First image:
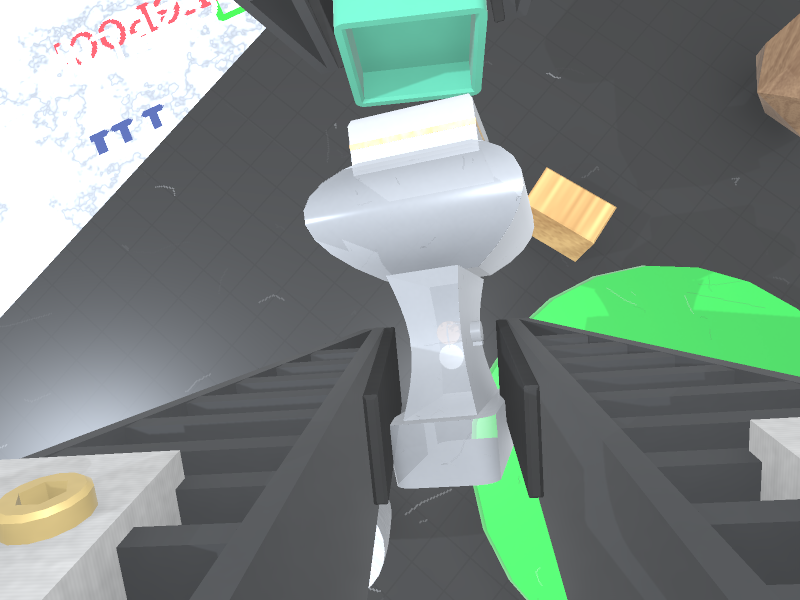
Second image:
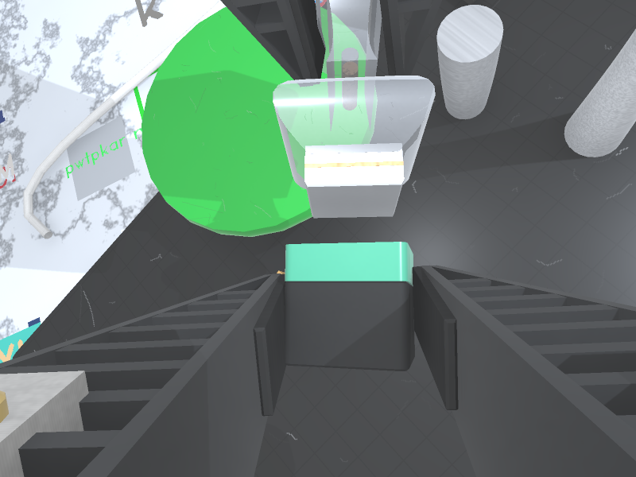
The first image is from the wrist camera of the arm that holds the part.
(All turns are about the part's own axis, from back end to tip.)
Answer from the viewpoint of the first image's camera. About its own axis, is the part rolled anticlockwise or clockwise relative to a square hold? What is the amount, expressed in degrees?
Anticlockwise, 11°
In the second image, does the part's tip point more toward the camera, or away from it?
Toward
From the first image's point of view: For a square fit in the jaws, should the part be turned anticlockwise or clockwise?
Clockwise
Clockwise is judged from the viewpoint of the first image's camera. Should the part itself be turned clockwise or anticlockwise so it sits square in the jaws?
Clockwise
